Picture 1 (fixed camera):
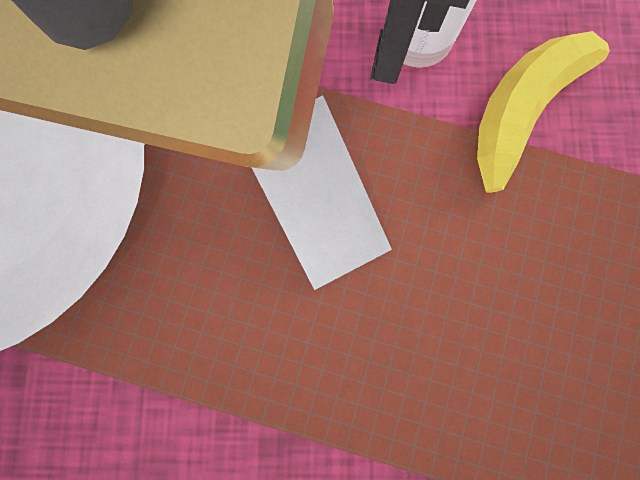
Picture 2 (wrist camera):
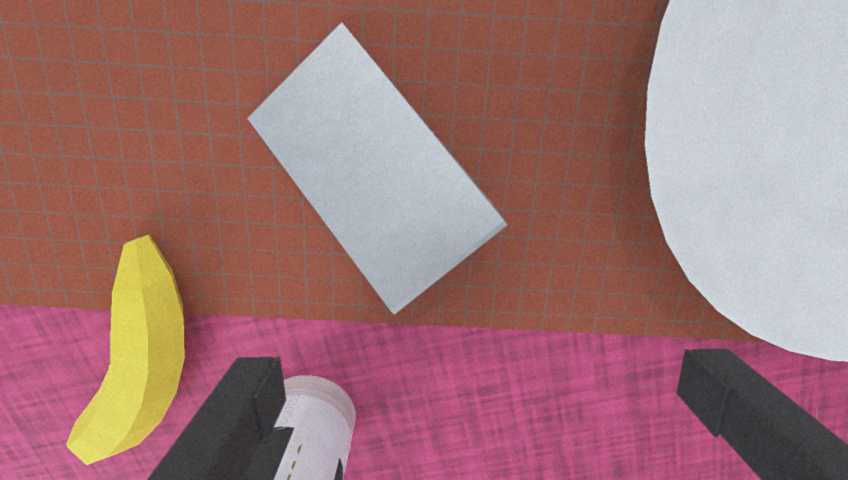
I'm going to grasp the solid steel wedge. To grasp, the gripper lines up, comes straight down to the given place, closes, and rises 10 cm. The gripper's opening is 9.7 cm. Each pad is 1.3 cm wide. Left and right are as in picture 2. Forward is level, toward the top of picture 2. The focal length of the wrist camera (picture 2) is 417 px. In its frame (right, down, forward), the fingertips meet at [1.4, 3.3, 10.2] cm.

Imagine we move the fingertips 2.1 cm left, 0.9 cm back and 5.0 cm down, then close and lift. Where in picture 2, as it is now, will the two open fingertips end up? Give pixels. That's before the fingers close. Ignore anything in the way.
[272, 312] and [537, 307]

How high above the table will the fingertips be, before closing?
4.1 cm

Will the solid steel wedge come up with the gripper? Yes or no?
No

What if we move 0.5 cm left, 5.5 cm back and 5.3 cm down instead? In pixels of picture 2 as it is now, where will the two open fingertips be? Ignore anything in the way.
[327, 411] and [566, 407]

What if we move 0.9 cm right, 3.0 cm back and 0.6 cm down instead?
[332, 456] and [678, 450]

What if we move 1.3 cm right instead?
[338, 378] and [734, 371]

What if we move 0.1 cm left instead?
[280, 378] and [676, 371]

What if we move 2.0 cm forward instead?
[274, 305] and [696, 297]

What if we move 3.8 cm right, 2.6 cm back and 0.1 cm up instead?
[439, 465] and [811, 459]
